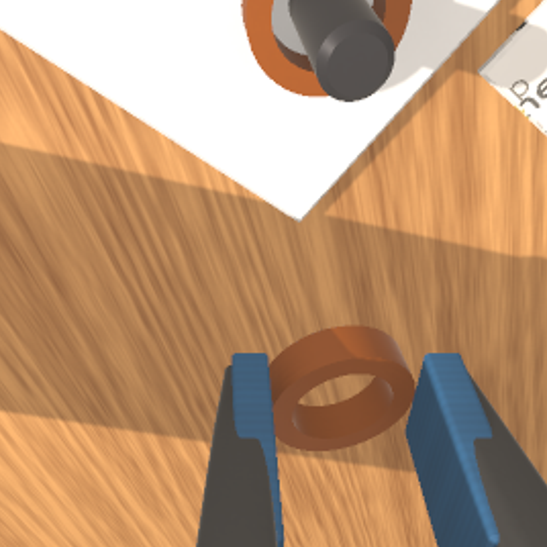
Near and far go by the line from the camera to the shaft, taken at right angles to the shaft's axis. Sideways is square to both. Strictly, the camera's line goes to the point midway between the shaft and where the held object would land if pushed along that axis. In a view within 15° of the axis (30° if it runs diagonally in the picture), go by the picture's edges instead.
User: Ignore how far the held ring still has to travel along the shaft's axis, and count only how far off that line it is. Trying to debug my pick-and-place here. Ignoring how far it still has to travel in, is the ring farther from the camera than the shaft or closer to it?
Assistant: Farther
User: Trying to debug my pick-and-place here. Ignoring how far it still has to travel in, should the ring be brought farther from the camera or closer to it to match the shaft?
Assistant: Closer
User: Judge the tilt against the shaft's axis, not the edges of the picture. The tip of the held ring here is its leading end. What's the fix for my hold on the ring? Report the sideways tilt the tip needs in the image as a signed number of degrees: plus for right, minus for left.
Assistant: 3°
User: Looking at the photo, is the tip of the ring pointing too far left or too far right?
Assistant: It's pointing too far left.
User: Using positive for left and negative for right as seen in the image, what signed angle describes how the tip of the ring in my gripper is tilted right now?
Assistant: 3°
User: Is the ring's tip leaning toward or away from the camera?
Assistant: It's leaning toward the camera.
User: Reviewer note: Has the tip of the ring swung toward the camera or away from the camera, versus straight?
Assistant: The tip has swung 7° toward the camera.
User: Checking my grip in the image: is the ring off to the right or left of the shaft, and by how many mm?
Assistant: Left, 16 mm
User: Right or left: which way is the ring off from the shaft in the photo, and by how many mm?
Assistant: Left, 16 mm
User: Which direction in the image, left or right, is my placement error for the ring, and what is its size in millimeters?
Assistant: Left, 16 mm
